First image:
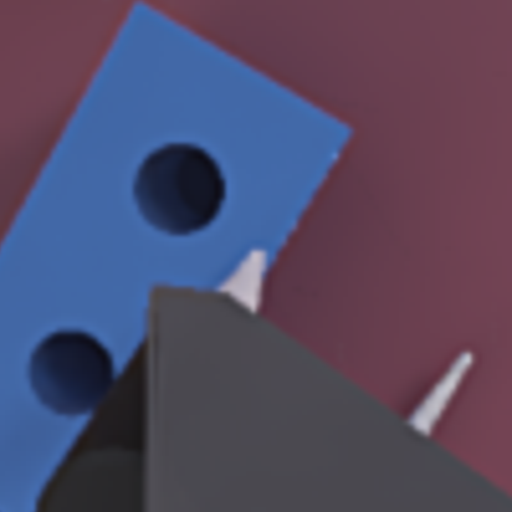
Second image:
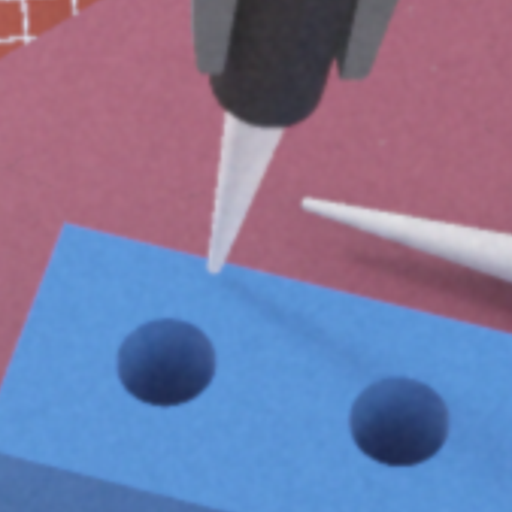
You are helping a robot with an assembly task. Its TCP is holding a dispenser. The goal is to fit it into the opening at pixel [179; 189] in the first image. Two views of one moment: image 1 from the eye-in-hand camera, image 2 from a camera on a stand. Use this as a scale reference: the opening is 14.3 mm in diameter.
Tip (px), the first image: (258, 255)
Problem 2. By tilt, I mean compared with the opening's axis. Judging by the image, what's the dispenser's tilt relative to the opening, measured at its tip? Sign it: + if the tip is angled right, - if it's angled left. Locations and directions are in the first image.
3°
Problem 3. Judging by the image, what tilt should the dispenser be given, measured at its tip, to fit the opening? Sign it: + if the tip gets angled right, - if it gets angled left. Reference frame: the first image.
-3°
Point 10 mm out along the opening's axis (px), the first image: (169, 192)
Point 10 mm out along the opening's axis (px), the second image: (163, 327)
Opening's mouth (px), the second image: (166, 362)
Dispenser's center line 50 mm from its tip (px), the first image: (206, 360)
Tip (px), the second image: (214, 267)
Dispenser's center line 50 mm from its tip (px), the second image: (267, 75)
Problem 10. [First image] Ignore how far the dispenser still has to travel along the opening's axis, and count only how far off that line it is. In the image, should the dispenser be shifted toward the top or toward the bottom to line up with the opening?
Toward the top
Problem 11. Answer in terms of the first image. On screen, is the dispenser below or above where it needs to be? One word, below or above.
below
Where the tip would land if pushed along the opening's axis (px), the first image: (259, 255)
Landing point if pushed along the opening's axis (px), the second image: (214, 273)
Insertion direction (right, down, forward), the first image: [0.16, -0.17, 0.97]
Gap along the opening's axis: 1.5 mm
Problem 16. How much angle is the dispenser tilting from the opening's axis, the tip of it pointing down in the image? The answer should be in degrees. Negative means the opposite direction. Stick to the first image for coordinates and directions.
-9
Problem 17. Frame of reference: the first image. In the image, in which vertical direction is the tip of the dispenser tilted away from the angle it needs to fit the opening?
Up
